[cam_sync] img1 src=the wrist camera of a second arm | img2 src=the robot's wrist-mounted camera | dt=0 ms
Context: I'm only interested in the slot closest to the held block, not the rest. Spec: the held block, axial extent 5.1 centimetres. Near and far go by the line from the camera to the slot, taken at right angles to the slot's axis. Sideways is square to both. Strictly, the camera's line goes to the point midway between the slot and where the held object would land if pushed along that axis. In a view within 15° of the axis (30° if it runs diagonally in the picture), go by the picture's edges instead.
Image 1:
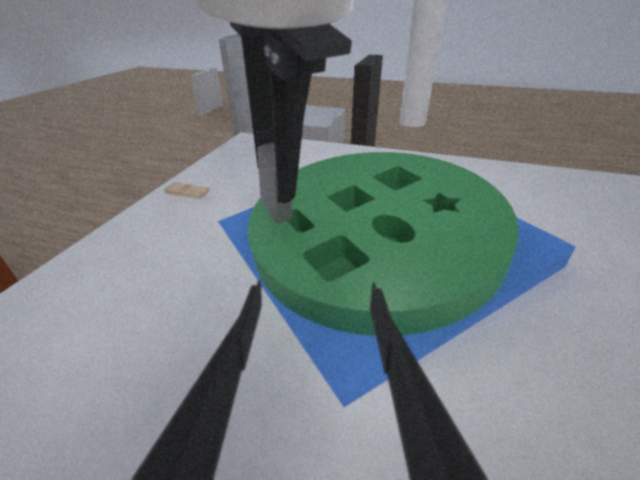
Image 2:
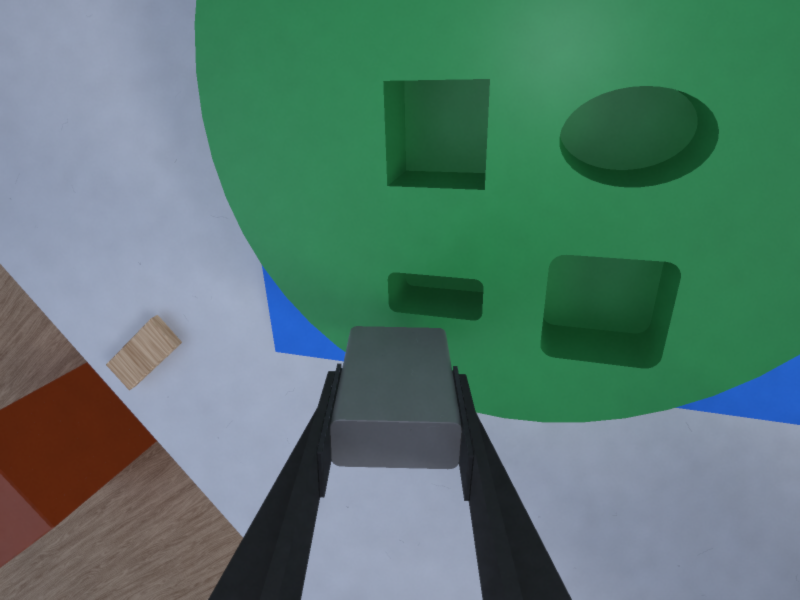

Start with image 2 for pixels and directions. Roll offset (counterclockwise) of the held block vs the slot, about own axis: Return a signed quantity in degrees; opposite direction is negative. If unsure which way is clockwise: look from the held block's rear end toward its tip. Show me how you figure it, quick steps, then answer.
Across its tip, its midline runs from (350, 344) to (445, 347)
Matched to the slot, that would run from (350, 346) to (445, 345)
So it's rolled about 2° clockwise
Answer: -2
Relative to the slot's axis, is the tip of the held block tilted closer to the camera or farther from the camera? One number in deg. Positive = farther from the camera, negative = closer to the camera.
+9
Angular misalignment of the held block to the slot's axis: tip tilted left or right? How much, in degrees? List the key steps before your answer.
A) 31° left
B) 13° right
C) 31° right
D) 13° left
Tip at (397, 345)
50 mm back along its center line: (395, 441)
If it were straight, that would be at (344, 444)
The difference has a component of 43.7 px right
At about 3.9 px/mm, that's 43.7 / 3.9 = 11.2 mm
Its rear end leans asin(11.2 / 50) = 13° that way, so its tip points left
Answer: D
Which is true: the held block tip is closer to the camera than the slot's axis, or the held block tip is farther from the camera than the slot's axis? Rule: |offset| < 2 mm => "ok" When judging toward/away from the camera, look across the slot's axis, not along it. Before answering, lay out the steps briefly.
Image 2: tip at (397, 345), slot at (434, 296)
Image 1: tip at (275, 207), slot at (298, 220)
Let g be the gap along the axis, d the offset away from image 2's camera, and s the offset to the right in image 2
s ≈ -3.4 mm
In image 2 it looks 20.9 mm out along the axis: 0.48 g + 0.88 d + 0.02 s = 20.9
In image 1 it looks 13.2 mm out along the axis: 0.81 g + 0.01 d - 0.59 s = 13.2
Solving: g = 13.6 mm, d = 16.4 mm
Answer: farther
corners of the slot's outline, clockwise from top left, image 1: (280, 214), (296, 208), (316, 226), (299, 234)
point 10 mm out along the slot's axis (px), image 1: (296, 210)
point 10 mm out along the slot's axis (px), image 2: (427, 309)
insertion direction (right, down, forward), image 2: [0.28, -0.43, 0.86]
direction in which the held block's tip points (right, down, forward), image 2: [0.02, -0.40, 0.92]
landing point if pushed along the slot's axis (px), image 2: (407, 326)
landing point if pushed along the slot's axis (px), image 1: (278, 221)
